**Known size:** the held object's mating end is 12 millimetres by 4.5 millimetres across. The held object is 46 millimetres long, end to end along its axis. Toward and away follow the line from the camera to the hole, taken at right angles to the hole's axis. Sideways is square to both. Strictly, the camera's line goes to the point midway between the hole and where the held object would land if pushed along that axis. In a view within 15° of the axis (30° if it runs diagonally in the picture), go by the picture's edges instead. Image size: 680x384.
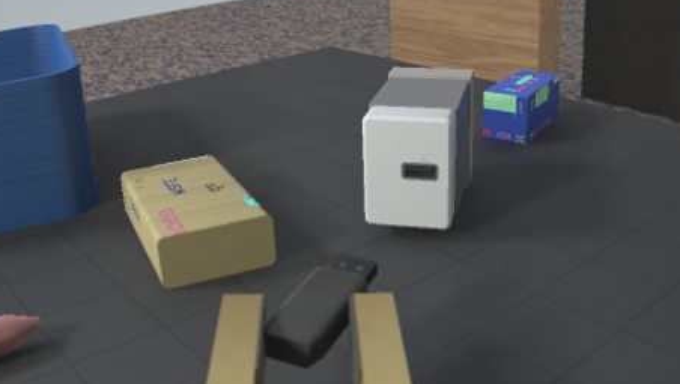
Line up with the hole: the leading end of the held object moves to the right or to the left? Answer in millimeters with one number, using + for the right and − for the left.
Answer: +5
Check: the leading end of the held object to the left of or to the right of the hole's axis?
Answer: Left
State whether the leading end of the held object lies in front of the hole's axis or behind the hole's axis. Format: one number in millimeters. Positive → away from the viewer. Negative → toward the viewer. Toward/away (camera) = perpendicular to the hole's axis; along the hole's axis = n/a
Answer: +2
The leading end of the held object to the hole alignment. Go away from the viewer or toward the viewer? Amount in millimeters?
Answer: Toward, 2 mm
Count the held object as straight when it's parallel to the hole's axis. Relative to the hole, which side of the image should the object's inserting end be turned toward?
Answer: Left
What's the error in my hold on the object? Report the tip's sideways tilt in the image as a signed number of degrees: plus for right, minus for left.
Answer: 8°
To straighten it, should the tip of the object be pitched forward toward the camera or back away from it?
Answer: The tip should be pitched back away from the camera.
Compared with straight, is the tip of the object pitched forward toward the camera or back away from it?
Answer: The tip is pitched forward toward the camera.
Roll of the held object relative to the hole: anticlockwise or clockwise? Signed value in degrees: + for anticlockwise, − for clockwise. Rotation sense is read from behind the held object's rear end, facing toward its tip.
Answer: -3
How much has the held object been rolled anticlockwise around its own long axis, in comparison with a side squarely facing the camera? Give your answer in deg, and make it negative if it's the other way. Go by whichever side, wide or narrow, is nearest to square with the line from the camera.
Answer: +33
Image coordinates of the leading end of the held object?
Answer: [358, 263]
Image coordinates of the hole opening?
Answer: [419, 171]
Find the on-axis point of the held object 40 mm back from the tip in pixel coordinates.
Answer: [296, 338]
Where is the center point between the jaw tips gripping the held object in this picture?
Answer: [308, 317]
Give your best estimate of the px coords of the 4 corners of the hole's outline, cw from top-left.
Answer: [403, 164], [435, 166], [435, 178], [404, 176]
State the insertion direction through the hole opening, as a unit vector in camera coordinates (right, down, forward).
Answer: [0.28, -0.36, 0.89]
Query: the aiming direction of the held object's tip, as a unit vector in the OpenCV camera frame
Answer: [0.44, -0.39, 0.81]
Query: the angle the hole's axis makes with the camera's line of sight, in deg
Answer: 23°
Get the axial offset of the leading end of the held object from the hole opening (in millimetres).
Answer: 77 mm
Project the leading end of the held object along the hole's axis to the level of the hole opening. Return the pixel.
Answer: [405, 170]
